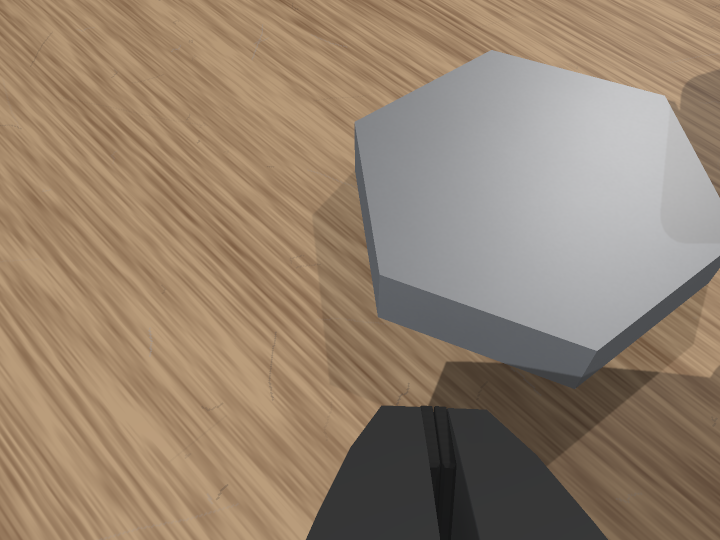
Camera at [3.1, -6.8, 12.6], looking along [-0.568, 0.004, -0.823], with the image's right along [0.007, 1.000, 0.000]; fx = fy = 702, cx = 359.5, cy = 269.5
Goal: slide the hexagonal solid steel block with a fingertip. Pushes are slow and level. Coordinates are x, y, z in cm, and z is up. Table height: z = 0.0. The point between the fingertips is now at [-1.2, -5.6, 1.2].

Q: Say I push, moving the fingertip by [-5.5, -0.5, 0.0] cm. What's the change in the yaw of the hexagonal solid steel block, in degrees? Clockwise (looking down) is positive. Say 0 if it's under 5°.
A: 28

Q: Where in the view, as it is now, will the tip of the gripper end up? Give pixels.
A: [390, 197]

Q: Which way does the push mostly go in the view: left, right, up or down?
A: up

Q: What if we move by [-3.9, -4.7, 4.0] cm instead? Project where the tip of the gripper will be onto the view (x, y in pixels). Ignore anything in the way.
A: [130, 104]

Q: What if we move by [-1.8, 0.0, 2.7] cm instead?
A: [437, 265]
